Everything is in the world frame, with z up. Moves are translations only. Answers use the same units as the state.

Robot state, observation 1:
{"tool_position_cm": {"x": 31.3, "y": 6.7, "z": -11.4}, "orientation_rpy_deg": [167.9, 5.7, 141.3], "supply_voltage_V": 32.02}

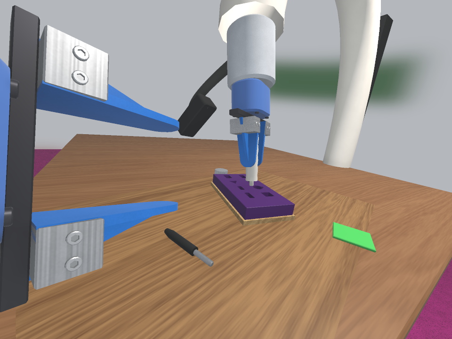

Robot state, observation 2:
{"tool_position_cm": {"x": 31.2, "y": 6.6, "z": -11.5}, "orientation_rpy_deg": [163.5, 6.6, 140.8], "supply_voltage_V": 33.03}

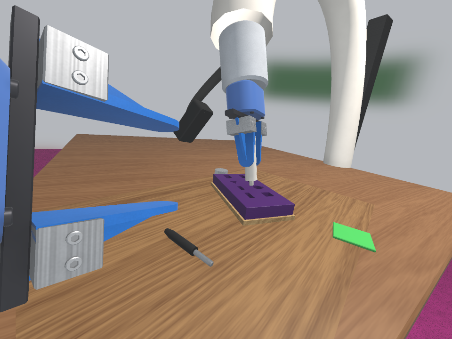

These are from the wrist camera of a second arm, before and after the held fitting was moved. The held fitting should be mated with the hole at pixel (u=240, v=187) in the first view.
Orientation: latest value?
[163.5, 6.6, 140.8]
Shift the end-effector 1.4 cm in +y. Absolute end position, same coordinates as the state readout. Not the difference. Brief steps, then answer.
Now at {"x": 31.2, "y": 6.6, "z": -11.5}
Move by {"x": 0.0, "y": 1.4, "z": 0.0}
x: 31.2 + 0.0 = 31.2
y: 6.6 + 1.4 = 8.0
z: -11.5 + 0.0 = -11.5
Answer: {"x": 31.2, "y": 8.0, "z": -11.5}
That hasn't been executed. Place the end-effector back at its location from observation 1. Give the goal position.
{"x": 31.3, "y": 6.7, "z": -11.4}
